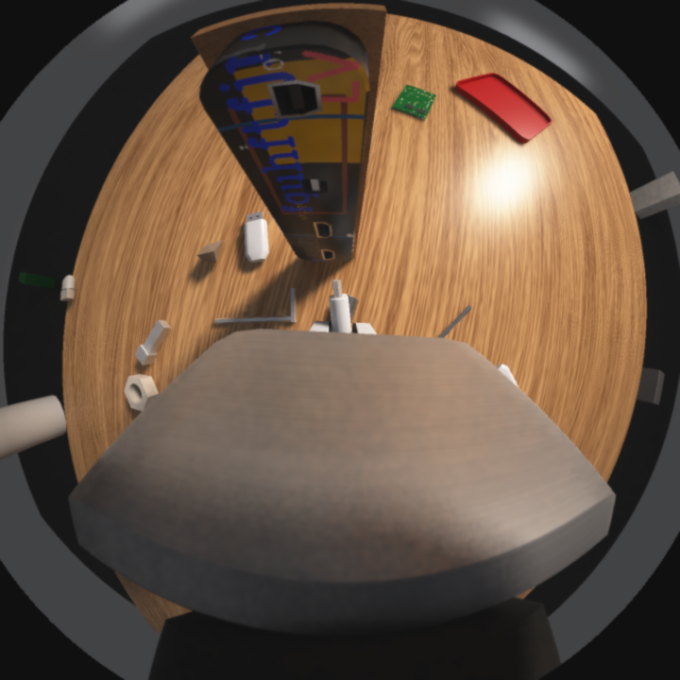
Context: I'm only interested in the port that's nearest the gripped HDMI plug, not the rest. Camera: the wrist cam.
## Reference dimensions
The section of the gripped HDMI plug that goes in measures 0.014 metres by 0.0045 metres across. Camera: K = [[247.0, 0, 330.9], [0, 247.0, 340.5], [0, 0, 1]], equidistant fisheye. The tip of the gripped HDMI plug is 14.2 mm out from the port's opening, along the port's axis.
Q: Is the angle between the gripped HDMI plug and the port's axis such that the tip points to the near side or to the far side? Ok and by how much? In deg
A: Near side, 16°
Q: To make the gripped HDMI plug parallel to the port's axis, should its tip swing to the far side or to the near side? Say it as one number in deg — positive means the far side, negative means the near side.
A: 16
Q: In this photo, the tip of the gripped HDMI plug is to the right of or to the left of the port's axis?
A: Right
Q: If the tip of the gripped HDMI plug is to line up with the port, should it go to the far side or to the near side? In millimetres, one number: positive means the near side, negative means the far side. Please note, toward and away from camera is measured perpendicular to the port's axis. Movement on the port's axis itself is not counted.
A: 1.4
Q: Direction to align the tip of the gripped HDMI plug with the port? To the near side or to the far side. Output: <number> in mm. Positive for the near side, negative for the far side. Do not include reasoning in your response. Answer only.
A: 1.4
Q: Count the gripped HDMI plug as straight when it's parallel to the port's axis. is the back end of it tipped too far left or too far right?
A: right
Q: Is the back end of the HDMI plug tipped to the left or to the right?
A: right
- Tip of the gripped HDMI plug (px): (336, 280)
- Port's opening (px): (328, 254)
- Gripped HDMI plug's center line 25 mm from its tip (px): (341, 323)
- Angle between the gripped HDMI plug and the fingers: 87°
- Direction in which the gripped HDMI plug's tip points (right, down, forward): [-0.11, -0.94, -0.31]
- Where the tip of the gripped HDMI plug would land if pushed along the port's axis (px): (337, 256)
